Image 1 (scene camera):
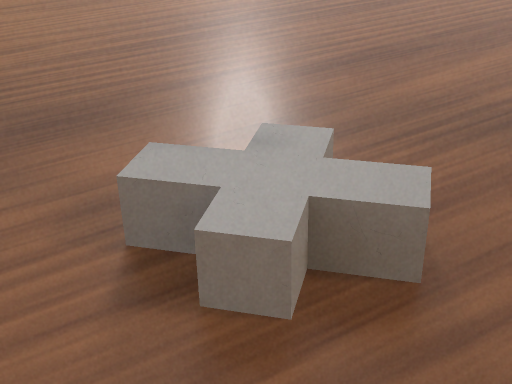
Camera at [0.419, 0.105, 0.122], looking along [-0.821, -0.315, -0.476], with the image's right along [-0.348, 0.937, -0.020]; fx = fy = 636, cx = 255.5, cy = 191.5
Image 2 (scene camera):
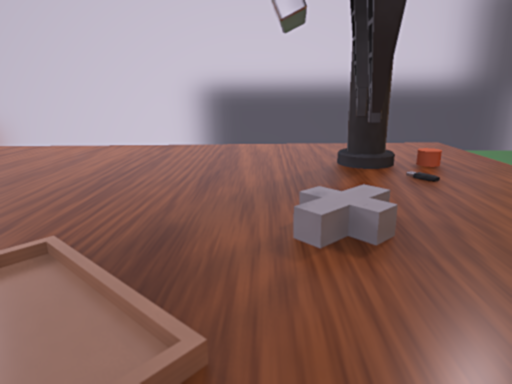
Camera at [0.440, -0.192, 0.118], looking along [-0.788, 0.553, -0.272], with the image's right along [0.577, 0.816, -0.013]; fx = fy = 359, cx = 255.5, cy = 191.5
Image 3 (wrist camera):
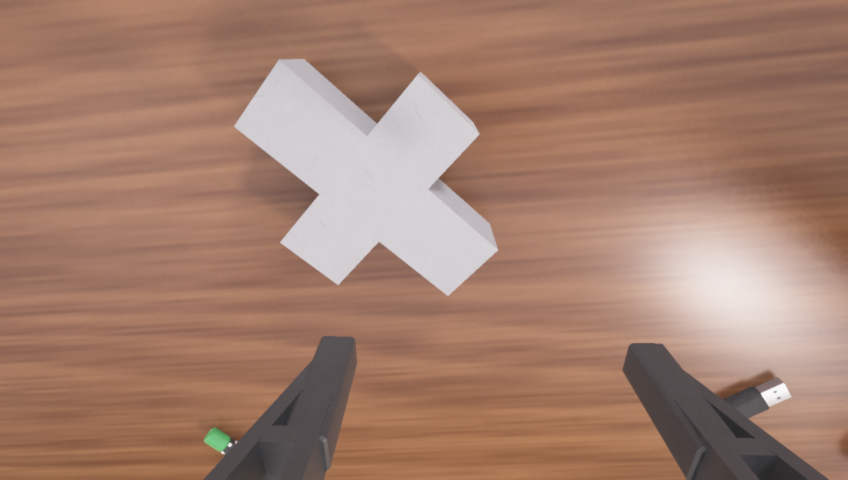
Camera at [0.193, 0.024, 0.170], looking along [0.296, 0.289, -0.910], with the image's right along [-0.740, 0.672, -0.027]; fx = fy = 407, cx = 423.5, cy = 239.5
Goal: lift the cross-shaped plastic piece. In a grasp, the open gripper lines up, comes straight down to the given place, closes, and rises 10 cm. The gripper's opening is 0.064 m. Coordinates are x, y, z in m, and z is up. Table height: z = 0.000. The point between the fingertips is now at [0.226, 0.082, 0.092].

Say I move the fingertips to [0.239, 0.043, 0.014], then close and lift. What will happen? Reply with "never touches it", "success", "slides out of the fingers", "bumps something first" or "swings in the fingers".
success
